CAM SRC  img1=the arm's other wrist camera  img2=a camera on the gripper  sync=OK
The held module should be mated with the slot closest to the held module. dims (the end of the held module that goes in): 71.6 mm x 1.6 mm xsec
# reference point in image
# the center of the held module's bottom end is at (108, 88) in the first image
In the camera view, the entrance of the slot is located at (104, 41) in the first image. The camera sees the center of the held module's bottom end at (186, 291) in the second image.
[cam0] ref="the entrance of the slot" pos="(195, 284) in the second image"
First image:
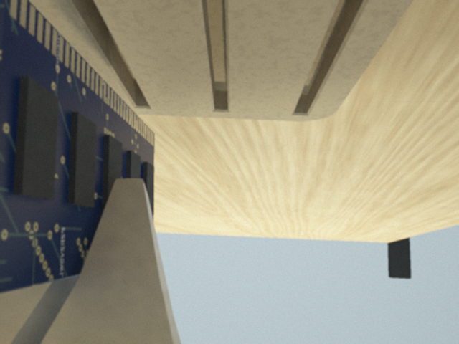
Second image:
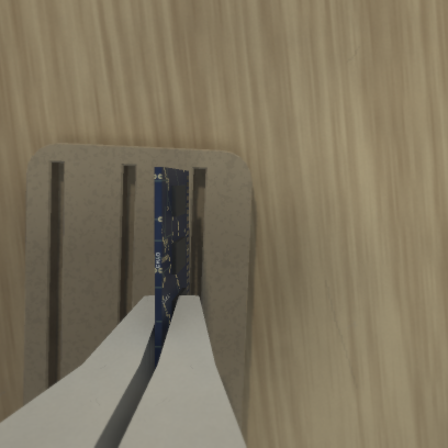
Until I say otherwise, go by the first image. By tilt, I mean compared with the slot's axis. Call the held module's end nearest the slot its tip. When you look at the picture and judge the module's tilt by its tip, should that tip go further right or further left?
The tip should go further right.
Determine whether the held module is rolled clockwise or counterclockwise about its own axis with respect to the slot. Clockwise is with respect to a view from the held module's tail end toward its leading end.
counterclockwise
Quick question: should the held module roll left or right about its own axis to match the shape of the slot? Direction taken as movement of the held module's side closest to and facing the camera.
right
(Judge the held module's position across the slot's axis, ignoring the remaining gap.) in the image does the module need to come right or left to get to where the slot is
left
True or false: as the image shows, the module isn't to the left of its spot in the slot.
True
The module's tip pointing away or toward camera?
toward
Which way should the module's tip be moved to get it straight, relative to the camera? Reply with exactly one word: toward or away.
away
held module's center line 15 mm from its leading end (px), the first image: (106, 166)
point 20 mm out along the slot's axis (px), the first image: (91, 140)
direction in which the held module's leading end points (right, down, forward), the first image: [-0.02, -0.99, 0.16]
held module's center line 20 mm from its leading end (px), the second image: (171, 311)
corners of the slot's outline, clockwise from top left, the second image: (193, 168), (205, 169), (197, 396), (185, 396)
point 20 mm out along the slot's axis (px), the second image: (188, 306)
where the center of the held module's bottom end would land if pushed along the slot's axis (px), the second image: (190, 282)
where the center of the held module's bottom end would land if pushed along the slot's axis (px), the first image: (113, 43)
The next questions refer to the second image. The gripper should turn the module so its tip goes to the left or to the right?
So the tip goes to the left.
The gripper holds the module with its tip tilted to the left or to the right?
The tip is tilted to the right.
